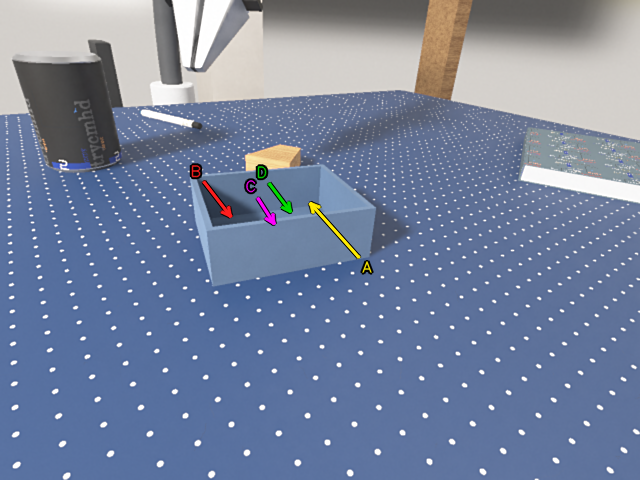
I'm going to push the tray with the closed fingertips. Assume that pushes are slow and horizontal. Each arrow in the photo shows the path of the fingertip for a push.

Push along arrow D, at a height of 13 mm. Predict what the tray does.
It slides, and turns clockwise by about 15° (seen from above).
